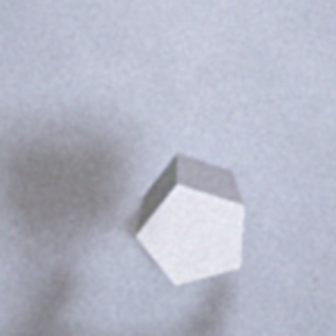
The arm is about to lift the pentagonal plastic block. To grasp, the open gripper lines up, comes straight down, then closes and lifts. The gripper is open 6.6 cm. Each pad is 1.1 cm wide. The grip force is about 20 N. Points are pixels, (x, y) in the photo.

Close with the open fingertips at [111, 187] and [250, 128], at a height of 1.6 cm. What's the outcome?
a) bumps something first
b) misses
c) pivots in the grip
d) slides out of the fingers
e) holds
d
